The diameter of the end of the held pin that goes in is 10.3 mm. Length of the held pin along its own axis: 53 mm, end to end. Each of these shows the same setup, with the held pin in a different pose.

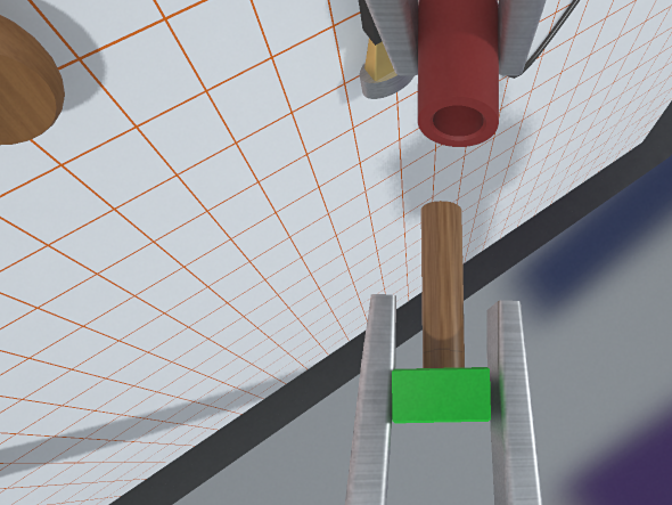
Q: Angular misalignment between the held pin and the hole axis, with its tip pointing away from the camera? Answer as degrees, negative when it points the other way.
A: +2
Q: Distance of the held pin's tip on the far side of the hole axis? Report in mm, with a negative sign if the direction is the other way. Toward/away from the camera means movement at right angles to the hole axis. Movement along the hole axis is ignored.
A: +19
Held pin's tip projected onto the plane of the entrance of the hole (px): (441, 170)

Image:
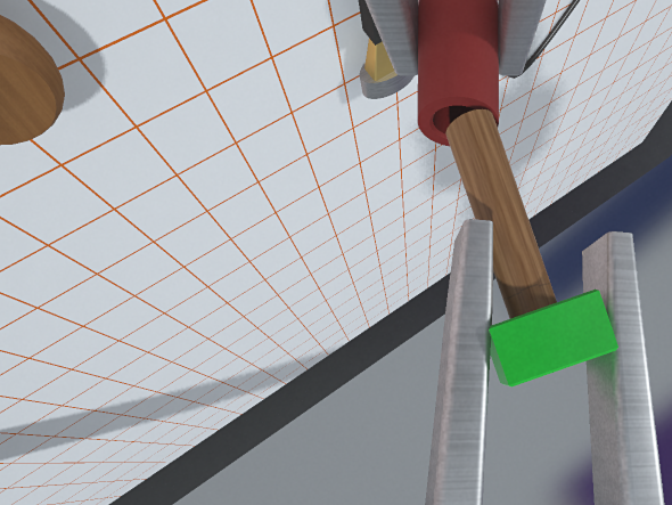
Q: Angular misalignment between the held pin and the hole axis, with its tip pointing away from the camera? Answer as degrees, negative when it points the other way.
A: -4
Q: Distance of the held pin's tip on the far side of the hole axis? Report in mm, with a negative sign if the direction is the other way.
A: -2
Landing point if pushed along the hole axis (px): (469, 117)

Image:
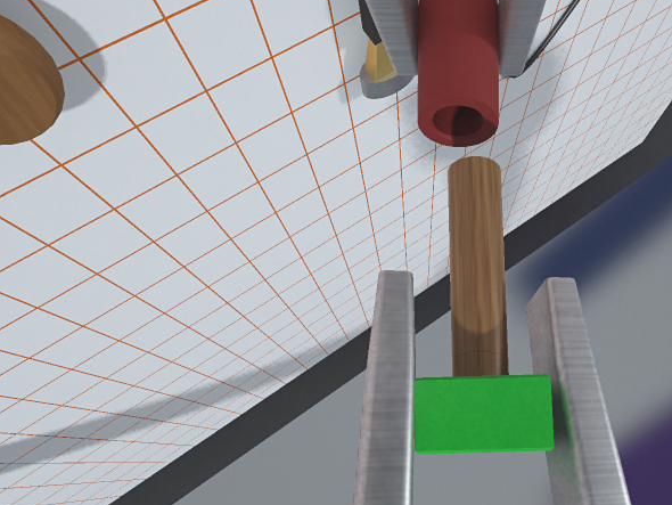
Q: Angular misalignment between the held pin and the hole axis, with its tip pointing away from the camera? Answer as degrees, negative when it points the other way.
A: +5
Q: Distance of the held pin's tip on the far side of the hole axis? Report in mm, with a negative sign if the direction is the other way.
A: -8
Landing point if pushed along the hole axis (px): (474, 99)

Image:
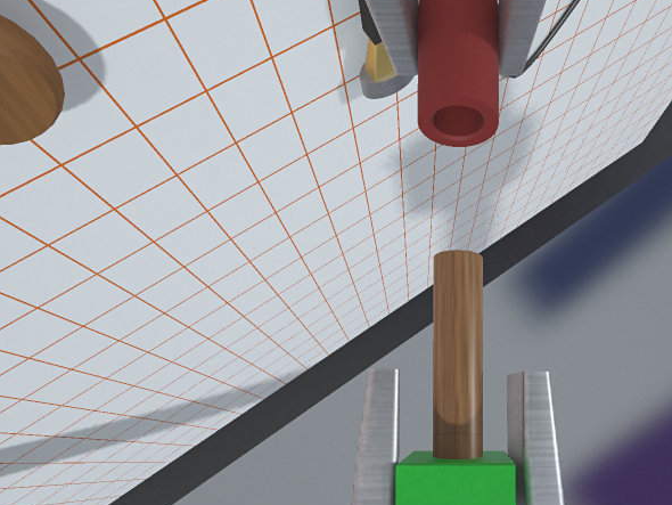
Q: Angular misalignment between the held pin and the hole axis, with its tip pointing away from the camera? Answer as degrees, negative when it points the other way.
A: 0
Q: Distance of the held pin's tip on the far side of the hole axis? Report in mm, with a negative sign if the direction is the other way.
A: 0
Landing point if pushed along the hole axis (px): (458, 124)
